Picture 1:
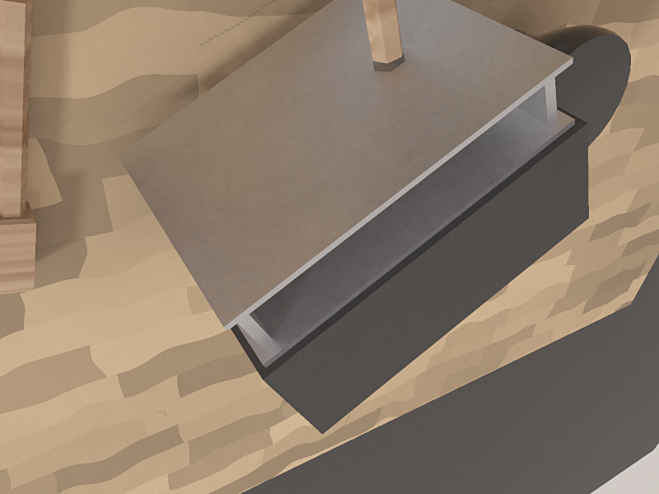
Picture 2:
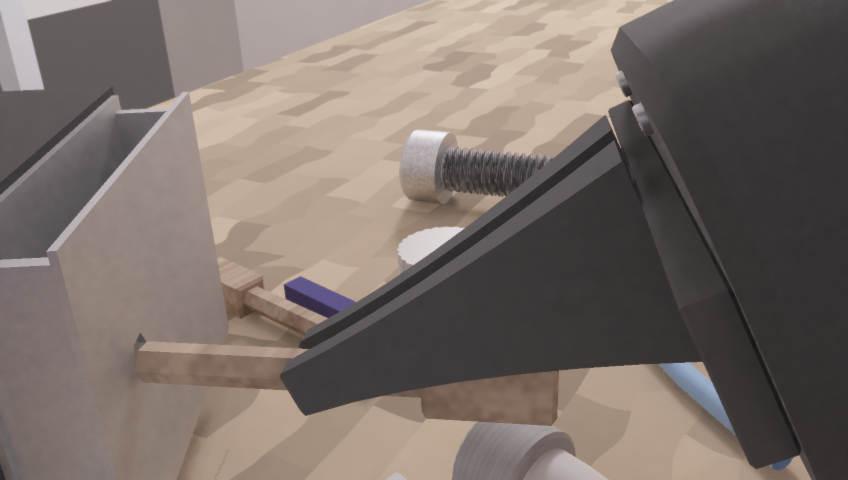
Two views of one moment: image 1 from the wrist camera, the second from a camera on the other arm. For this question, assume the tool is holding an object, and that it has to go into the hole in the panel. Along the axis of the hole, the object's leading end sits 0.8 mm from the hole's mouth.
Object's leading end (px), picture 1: (387, 54)
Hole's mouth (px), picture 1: (388, 60)
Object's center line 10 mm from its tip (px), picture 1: (381, 17)
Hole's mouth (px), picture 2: (140, 354)
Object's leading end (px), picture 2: (145, 361)
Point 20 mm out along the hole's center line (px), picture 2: (237, 349)
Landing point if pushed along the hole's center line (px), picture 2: (141, 362)
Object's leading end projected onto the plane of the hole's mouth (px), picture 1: (388, 56)

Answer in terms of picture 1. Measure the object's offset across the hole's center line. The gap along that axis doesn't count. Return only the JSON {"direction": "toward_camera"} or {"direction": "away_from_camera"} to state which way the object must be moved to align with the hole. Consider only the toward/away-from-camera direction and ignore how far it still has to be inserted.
{"direction": "toward_camera"}

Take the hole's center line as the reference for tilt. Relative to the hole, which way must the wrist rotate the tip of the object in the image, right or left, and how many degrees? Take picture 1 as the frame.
Right, 8 degrees

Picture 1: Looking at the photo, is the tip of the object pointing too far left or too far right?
It's pointing too far left.

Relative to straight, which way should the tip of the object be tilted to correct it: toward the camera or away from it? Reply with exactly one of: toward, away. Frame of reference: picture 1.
away

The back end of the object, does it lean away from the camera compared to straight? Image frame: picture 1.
Yes

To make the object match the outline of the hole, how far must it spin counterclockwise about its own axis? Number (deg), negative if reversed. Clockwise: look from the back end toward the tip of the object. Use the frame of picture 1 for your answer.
6

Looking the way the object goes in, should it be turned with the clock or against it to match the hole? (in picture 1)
Against it
